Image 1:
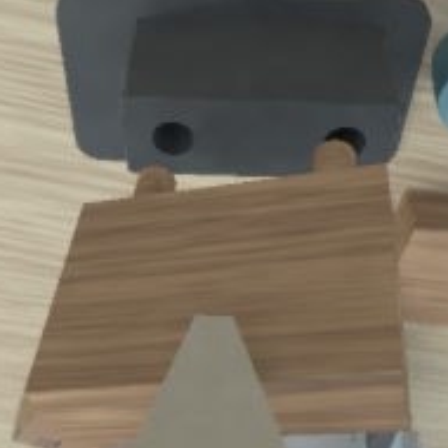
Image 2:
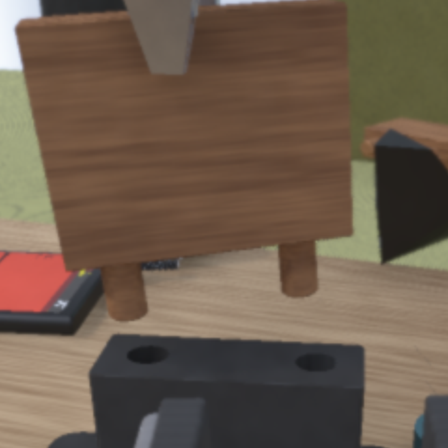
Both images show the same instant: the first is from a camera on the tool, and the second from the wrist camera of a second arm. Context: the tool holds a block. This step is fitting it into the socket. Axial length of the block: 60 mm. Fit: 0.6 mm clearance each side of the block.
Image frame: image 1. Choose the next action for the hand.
Swing the block's back end 4.6 degrees right, pivoting on its leading end. Twist it 16.6 degrees clockwise, as seen from its back end. Shift the block 3.6 mm right and 3.2 mm away from the camera. Then guide it straight in.

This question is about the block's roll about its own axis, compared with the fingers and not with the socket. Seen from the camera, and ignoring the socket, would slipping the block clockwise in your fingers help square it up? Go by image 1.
Yes

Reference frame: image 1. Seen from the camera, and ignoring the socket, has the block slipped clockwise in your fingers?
No

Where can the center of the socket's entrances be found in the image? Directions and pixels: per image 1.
(258, 141)

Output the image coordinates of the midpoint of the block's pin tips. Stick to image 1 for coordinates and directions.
(242, 167)

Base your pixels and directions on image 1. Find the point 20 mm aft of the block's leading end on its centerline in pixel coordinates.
(235, 234)

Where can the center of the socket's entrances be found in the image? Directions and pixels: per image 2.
(232, 358)

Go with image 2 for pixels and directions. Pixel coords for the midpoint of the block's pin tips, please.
(216, 303)

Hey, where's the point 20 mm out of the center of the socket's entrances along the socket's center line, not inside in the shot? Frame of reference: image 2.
(229, 277)

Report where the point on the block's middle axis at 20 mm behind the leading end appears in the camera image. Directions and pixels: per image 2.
(205, 216)

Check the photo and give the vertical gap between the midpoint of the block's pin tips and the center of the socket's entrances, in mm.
12.4

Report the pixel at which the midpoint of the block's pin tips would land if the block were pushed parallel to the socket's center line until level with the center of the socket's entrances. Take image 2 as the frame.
(217, 352)

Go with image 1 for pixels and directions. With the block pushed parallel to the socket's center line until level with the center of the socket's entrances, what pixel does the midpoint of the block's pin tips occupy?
(242, 130)
